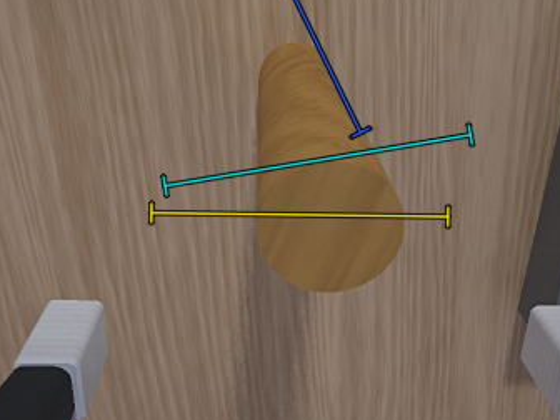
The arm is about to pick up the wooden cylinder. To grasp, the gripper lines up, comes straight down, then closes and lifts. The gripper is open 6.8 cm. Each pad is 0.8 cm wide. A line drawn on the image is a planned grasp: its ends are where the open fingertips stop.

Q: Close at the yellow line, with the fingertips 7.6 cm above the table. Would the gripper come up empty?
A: Yes.
